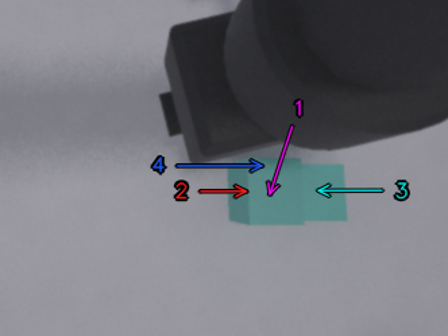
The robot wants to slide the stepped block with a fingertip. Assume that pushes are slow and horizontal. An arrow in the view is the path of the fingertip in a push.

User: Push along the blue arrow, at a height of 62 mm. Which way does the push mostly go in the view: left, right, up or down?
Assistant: right

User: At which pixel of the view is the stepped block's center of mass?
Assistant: [272, 192]

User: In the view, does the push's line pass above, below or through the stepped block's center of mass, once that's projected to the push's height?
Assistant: Above it

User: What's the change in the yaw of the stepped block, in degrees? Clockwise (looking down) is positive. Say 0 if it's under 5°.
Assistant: 13
